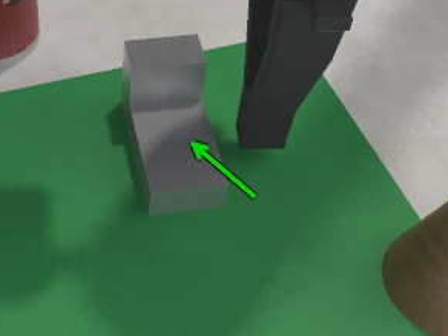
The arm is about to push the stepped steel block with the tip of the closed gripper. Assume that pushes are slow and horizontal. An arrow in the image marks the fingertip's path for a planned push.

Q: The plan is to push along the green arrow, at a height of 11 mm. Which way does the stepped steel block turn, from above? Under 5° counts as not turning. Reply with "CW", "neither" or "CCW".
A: CW
